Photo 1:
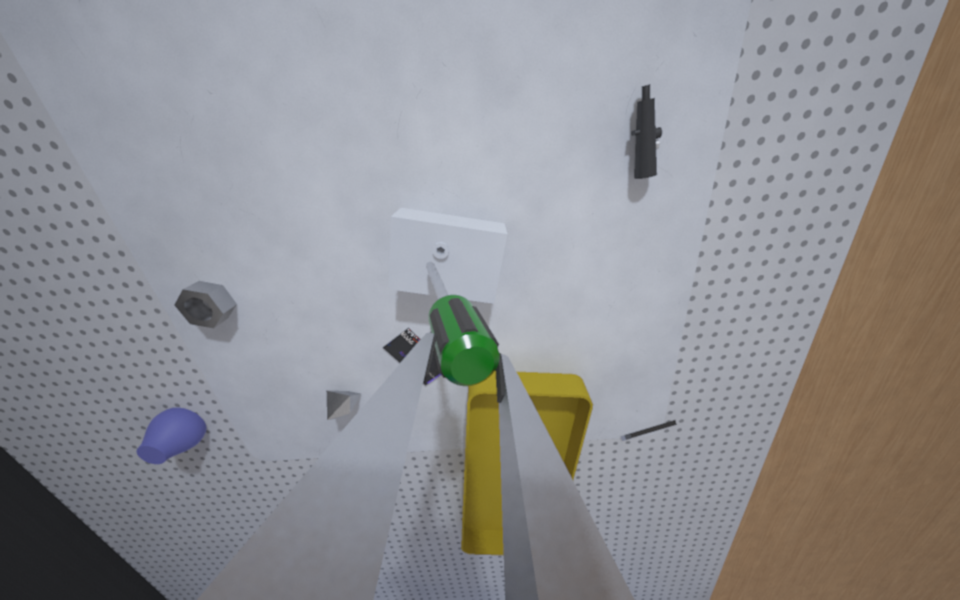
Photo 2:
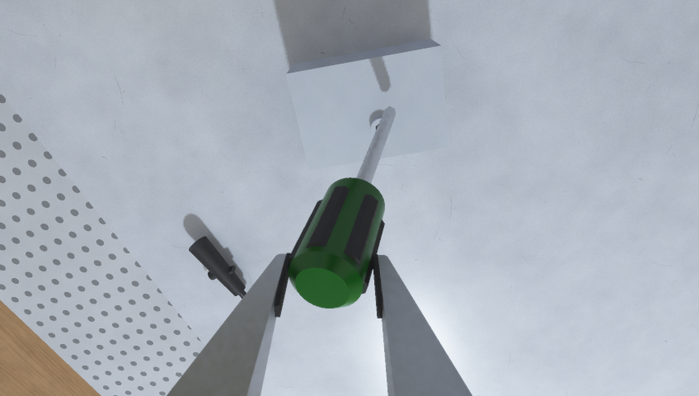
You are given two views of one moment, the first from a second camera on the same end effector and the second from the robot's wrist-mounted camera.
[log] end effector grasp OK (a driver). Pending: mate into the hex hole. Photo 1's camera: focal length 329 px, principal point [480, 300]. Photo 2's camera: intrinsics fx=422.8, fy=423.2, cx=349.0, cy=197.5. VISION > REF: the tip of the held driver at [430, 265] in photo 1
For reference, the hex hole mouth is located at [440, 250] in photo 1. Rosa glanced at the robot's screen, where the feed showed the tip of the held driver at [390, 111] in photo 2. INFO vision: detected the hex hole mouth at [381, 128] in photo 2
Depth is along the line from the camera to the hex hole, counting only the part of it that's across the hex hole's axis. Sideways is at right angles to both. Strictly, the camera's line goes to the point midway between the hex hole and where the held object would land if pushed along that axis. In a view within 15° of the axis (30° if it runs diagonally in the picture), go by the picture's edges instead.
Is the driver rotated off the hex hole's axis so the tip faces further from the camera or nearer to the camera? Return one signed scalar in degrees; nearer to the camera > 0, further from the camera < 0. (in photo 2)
4
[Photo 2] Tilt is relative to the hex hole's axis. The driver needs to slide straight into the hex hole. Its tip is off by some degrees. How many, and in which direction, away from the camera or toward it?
4 degrees, toward the camera.
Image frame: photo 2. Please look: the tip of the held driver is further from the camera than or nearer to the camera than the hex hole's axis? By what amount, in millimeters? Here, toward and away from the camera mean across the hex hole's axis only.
Nearer, 8.7 mm
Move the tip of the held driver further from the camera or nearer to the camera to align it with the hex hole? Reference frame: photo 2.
Further
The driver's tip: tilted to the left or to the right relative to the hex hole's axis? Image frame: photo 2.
Right
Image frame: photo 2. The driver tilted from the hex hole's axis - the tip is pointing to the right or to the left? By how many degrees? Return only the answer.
Right, 15°
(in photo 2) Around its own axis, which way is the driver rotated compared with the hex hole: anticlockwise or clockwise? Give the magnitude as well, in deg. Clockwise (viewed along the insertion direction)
Clockwise, 2°
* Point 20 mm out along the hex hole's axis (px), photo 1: [437, 260]
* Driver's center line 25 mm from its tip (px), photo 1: [435, 276]
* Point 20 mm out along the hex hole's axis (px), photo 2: [383, 141]
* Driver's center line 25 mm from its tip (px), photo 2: [382, 133]
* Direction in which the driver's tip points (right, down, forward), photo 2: [0.23, -0.55, 0.80]
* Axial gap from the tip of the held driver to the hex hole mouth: 4.9 mm
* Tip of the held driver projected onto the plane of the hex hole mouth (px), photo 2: [389, 109]
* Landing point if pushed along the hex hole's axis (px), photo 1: [431, 262]
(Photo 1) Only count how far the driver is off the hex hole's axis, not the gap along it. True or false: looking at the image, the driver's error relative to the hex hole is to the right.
False
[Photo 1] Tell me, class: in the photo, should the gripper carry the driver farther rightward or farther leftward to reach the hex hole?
It should carry it farther rightward.
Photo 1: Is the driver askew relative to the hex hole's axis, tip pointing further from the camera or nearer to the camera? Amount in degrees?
Further, 9°
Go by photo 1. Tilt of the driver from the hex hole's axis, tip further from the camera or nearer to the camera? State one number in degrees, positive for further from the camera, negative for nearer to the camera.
9
